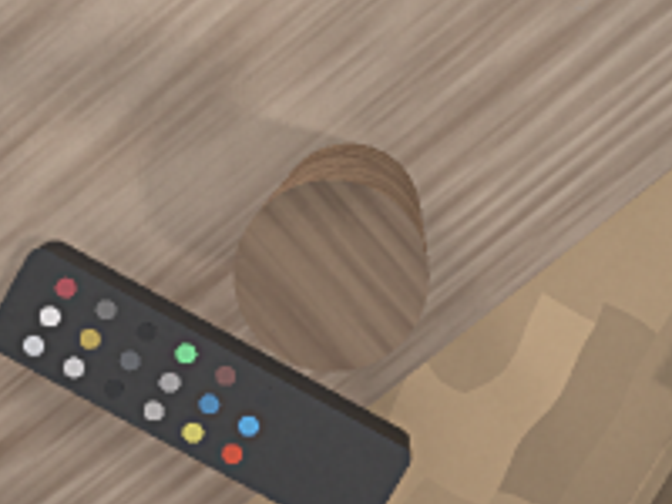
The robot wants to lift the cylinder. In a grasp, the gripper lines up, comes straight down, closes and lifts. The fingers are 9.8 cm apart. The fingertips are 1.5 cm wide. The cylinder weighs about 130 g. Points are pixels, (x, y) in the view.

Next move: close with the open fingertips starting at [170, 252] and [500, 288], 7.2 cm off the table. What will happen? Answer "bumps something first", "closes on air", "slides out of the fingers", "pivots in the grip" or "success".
success
